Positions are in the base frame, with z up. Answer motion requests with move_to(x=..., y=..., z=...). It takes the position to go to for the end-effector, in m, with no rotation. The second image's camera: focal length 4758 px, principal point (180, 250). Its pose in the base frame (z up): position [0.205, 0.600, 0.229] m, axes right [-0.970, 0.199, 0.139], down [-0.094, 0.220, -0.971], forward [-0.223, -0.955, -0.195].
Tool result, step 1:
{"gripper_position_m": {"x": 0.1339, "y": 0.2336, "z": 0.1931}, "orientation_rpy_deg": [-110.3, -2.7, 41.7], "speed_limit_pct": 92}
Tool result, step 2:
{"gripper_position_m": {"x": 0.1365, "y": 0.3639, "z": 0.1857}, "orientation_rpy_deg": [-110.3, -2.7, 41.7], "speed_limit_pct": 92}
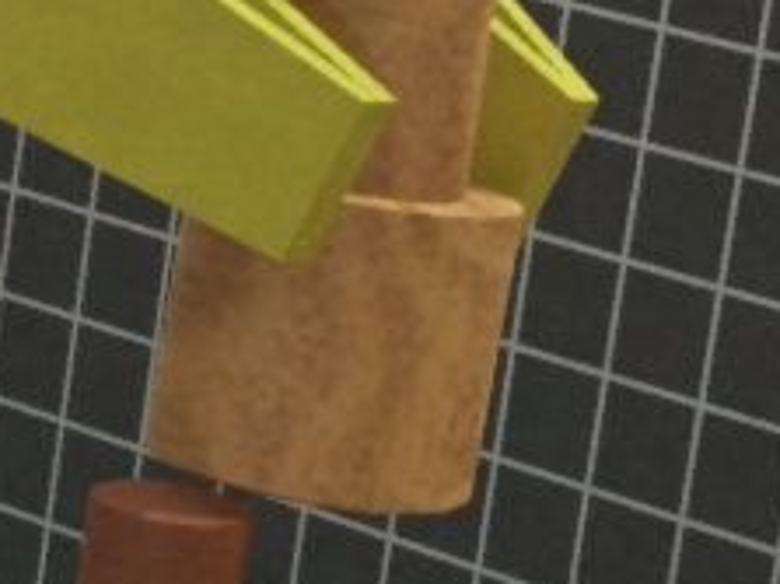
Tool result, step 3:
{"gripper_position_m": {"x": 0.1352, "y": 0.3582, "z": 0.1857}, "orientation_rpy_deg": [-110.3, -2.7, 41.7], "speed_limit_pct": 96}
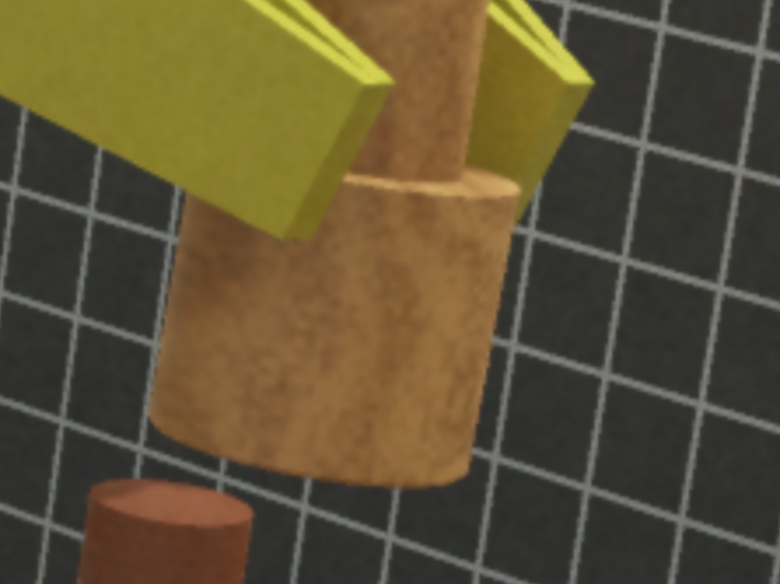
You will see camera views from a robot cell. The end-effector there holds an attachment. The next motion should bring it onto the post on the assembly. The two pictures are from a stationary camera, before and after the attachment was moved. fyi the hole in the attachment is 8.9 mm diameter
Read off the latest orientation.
[-110.3, -2.7, 41.7]

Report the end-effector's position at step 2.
{"x": 0.1365, "y": 0.3639, "z": 0.1857}
